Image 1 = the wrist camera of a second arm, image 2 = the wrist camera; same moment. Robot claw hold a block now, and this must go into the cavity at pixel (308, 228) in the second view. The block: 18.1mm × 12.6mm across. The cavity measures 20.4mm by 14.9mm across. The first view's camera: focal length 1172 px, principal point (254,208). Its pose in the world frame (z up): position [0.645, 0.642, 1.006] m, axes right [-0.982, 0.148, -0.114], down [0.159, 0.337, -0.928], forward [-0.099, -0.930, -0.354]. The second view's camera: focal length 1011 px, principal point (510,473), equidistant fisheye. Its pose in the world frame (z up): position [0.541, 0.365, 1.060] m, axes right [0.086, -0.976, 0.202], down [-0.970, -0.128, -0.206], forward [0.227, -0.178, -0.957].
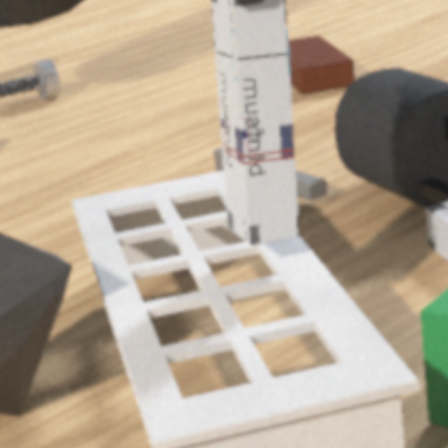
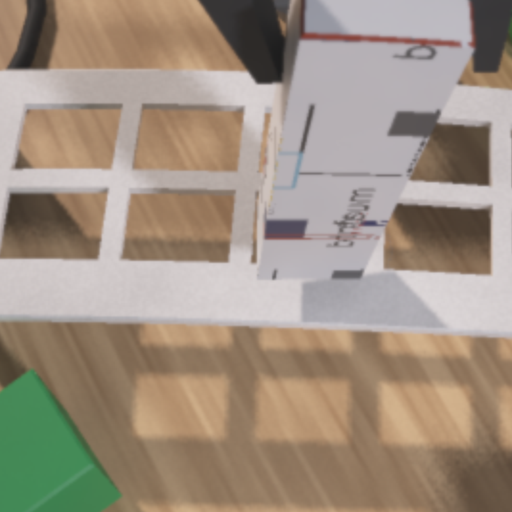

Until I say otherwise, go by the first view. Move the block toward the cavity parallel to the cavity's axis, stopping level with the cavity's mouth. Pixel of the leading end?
(266,259)
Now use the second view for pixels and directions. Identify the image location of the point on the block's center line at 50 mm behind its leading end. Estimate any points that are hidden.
(347,114)
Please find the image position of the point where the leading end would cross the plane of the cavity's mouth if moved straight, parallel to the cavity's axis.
(307,262)
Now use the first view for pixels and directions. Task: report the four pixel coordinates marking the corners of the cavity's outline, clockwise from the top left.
(202,256), (258,245), (279,274), (220,286)
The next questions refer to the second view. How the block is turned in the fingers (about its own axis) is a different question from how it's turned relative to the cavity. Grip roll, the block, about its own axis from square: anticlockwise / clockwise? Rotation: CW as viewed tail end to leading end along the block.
Anticlockwise
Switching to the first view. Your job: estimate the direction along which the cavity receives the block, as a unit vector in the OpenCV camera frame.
[0.11, 0.93, 0.35]
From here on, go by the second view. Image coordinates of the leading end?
(308,246)
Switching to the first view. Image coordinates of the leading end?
(262,233)
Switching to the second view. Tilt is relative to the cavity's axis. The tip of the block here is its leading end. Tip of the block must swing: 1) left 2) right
2
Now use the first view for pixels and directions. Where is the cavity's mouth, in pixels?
(239,265)
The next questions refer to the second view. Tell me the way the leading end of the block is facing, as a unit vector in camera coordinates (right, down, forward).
[-0.29, 0.13, 0.95]
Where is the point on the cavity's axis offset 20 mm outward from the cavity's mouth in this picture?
(310,177)
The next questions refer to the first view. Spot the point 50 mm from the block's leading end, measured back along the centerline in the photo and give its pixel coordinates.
(249,31)
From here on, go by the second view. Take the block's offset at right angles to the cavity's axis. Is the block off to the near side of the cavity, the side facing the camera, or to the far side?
near
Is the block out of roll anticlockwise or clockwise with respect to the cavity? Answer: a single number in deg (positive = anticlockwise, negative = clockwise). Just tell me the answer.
5
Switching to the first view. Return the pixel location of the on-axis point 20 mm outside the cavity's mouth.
(230,190)
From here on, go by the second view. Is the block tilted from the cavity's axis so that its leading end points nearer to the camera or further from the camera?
Further
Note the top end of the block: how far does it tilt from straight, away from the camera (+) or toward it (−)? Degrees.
-4°
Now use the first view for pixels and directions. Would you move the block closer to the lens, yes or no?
Yes
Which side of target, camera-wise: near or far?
Far.
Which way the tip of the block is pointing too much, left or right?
It points too much to the left.
